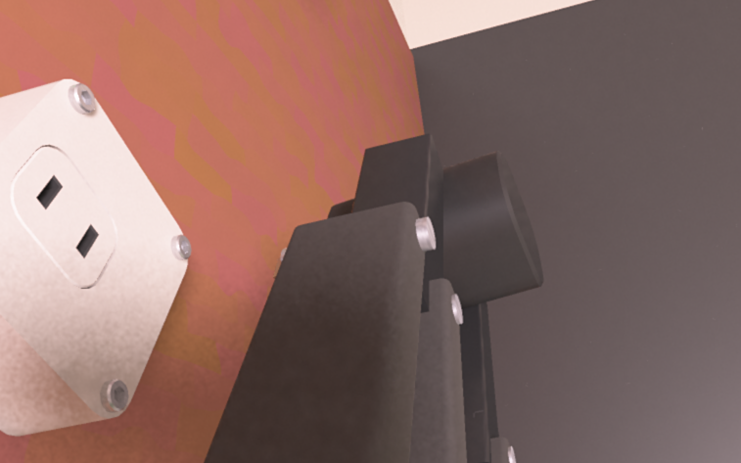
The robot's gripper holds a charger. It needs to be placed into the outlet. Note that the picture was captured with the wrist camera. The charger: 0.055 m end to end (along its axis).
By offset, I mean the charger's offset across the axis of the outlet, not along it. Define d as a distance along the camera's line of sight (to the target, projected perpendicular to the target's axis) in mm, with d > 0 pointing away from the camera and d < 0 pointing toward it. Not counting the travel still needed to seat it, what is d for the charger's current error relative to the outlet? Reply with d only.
23.1
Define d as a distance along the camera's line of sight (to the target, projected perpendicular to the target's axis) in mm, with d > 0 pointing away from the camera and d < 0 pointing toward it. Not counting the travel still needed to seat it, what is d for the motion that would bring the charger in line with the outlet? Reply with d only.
-23.1
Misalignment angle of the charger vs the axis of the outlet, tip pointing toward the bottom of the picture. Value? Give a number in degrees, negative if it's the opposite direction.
+5
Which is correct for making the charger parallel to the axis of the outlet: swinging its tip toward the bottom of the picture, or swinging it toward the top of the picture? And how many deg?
up, 5°
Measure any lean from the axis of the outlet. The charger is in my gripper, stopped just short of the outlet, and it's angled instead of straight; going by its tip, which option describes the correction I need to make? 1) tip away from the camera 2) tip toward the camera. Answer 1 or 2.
2
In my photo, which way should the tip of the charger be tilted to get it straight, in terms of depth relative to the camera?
Toward the camera
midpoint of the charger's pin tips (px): (290, 289)
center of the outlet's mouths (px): (69, 217)
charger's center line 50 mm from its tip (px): (499, 225)
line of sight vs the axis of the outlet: 54°
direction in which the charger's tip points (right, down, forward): [-0.93, 0.29, 0.22]
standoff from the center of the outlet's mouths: 3.19 cm
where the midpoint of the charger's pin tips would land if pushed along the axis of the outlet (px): (163, 317)
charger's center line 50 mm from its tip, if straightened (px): (505, 242)
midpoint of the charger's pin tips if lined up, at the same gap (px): (215, 180)
